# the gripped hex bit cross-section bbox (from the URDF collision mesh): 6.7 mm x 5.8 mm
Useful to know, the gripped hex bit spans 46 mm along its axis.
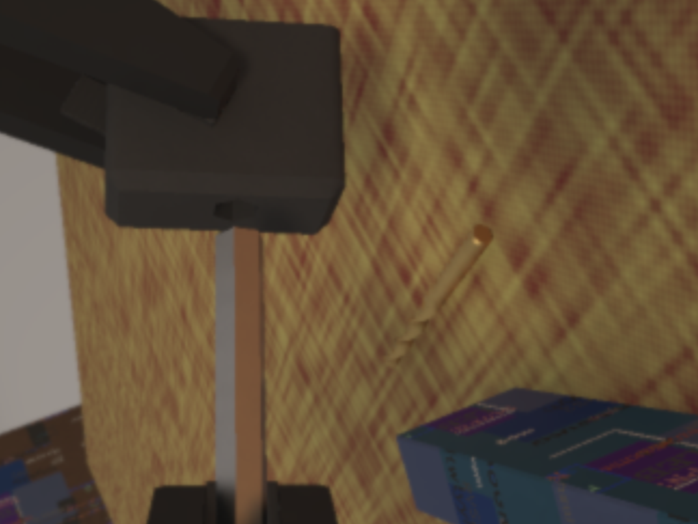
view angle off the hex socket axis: 63 deg
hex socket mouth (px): [235, 210]
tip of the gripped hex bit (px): [239, 235]
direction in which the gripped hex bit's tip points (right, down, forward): [0.00, -0.97, 0.25]
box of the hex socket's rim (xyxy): [213, 199, 257, 221]
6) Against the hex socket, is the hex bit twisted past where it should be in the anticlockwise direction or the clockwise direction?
anticlockwise
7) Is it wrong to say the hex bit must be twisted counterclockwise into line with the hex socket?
Yes
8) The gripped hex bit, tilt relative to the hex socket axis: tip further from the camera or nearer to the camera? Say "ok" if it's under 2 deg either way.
ok
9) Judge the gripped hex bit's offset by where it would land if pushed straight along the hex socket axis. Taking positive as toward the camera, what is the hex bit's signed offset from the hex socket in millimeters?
+19 mm
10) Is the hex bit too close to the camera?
Yes.
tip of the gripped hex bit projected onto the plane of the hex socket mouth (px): [238, 146]
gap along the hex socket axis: 1.3 cm
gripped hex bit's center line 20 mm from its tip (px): [240, 379]
